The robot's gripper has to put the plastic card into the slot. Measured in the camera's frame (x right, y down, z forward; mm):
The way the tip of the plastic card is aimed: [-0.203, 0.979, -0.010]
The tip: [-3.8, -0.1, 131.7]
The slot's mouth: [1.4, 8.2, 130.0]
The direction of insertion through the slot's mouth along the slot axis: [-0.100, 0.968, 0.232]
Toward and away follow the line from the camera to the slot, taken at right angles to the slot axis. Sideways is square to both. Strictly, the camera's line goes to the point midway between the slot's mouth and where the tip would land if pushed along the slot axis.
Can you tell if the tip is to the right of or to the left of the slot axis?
Left
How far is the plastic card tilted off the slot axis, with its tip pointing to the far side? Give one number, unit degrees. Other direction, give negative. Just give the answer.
-14
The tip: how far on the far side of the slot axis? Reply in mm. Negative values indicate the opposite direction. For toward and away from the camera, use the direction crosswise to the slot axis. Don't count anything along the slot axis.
3.4
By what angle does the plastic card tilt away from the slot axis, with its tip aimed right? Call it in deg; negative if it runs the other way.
-6
